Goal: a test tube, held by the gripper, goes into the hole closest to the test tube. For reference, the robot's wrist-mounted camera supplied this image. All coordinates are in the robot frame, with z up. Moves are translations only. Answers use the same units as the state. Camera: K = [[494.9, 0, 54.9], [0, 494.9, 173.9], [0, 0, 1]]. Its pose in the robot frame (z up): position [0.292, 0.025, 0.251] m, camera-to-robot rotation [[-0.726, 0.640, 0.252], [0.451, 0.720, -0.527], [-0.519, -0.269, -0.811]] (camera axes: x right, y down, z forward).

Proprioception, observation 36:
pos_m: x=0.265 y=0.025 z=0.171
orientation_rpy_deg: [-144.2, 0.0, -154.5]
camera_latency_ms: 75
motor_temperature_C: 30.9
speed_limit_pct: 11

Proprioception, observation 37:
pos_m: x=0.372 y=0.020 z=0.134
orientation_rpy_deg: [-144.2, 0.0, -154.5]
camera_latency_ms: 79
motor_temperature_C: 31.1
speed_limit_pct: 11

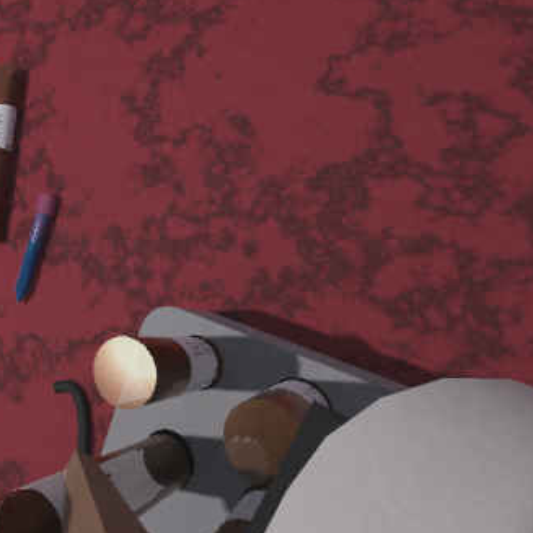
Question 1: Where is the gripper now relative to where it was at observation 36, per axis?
x=0.107 y=-0.005 z=-0.037
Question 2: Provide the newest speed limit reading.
11%
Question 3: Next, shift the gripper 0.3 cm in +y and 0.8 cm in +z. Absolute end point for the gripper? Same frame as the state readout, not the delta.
x=0.372 y=0.023 z=0.142
